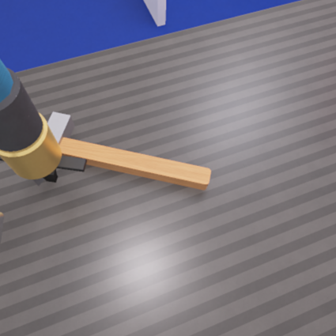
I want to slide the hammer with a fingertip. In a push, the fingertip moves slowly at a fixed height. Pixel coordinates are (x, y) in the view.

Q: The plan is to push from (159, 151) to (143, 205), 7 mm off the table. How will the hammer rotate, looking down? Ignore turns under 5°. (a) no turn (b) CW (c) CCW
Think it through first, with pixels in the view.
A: In the view, it goes mostly down.
The center of mass is at (62, 145).
The push's line passes right of the center of mass.
Pushing down, right of the center of mass, turns it clockwise.
Answer: b
